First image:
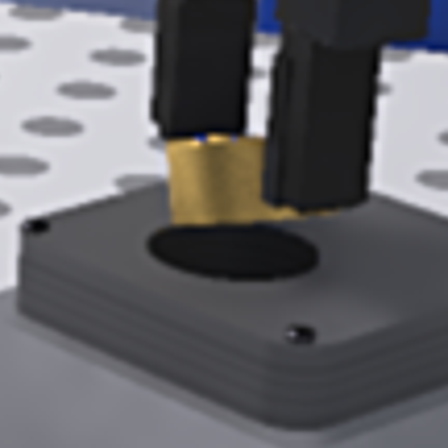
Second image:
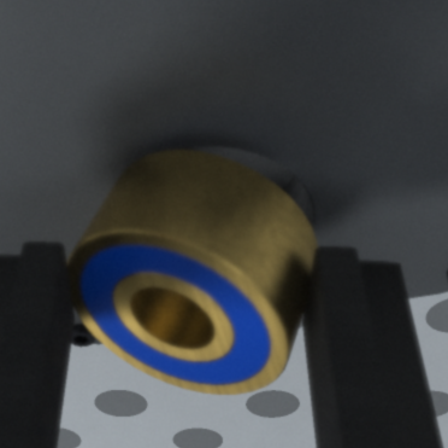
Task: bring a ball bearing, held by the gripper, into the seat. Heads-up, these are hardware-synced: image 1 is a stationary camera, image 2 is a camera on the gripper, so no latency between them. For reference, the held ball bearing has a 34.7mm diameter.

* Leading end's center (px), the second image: [211, 234]
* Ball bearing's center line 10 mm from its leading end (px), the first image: [252, 170]
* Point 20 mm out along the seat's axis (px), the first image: [239, 160]
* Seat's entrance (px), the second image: [209, 222]
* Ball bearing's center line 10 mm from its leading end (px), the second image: [189, 281]

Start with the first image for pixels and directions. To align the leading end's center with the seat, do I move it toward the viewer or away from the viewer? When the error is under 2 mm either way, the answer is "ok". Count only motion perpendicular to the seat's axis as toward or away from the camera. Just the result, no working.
Toward

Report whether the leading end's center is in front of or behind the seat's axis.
Behind
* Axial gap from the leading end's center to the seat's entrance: 7 mm
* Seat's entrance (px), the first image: [232, 250]

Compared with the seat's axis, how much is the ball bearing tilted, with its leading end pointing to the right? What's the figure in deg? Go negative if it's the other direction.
9

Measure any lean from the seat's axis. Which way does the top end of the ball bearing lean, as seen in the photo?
Left
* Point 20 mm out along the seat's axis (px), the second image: [210, 324]

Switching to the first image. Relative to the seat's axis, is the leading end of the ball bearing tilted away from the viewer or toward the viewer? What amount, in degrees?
18° toward

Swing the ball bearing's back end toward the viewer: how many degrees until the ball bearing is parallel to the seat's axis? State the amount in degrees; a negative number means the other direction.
18
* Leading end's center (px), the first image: [256, 217]
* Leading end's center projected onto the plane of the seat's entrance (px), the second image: [210, 202]
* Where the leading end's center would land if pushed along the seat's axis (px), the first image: [254, 247]

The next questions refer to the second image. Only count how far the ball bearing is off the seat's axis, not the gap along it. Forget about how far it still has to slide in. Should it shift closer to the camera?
No

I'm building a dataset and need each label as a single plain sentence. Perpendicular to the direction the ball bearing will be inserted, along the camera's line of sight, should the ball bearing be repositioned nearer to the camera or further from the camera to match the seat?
It should be repositioned further from the camera.
